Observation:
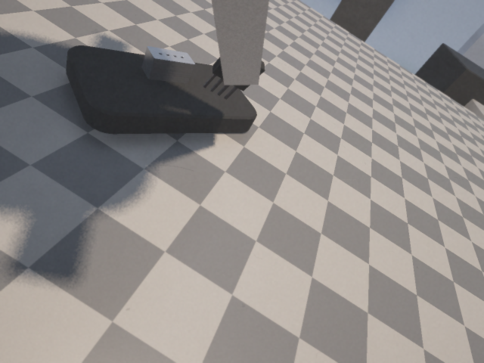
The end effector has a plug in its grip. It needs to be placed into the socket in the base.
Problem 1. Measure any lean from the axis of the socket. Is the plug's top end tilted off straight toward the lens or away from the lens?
Toward the lens, 12 degrees.
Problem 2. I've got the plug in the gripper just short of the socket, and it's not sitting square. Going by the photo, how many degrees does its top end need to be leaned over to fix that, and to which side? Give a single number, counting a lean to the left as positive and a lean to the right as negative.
14°
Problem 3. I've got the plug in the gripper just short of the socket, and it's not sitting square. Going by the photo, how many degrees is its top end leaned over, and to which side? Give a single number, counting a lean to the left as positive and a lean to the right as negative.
-14°
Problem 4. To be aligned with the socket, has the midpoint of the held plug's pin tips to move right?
no
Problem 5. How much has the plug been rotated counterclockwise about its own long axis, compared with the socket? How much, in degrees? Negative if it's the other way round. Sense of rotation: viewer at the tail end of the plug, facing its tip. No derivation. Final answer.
-23
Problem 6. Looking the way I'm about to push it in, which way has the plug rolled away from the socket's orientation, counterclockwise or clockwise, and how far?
Clockwise, 23°.
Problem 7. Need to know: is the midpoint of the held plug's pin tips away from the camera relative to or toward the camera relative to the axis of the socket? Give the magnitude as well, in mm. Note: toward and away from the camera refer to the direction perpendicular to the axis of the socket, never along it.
toward, 18.2 mm
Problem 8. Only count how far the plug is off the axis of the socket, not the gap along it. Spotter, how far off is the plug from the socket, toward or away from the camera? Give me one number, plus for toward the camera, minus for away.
+18.2 mm
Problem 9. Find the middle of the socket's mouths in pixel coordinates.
(171, 55)
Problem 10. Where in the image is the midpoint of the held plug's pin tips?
(215, 92)
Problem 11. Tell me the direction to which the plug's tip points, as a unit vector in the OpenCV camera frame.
[-0.62, 0.40, 0.68]
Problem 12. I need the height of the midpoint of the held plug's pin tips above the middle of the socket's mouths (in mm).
1.4 mm
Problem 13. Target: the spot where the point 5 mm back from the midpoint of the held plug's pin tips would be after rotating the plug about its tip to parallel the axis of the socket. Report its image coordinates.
(219, 82)
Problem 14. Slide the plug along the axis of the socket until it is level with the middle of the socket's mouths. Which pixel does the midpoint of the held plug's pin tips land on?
(213, 95)
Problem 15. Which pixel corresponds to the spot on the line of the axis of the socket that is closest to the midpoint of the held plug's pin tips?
(172, 52)
